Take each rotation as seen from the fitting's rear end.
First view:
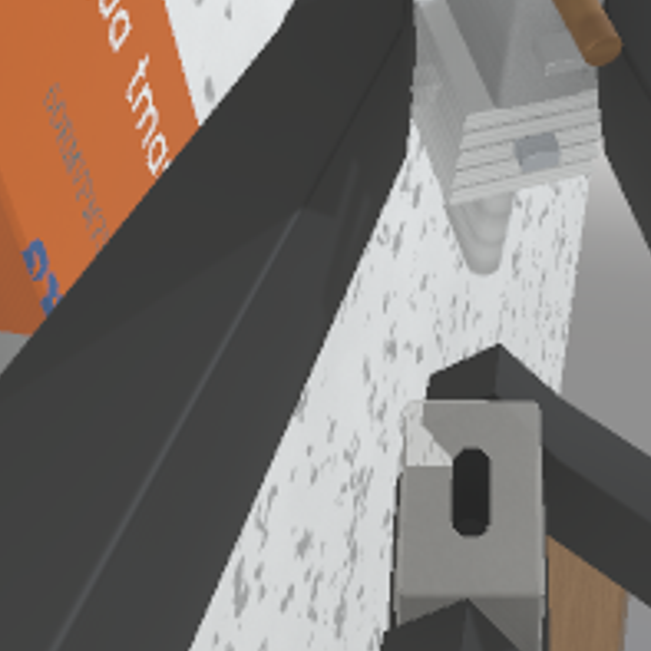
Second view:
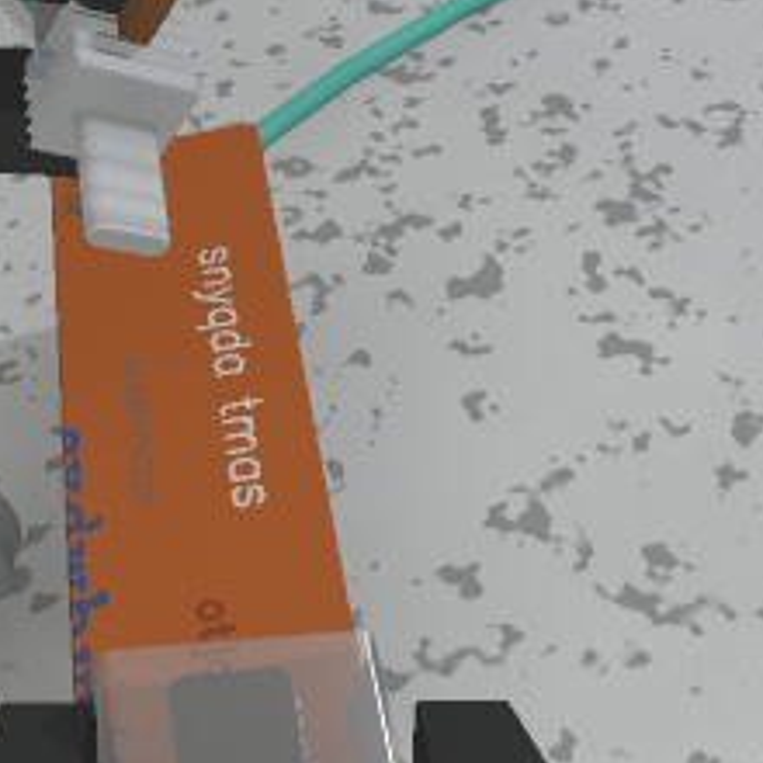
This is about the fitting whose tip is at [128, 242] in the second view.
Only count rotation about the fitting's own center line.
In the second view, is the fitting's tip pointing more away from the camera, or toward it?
toward
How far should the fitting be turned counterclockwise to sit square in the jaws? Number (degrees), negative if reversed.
-20.6
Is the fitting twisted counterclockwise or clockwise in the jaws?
counterclockwise
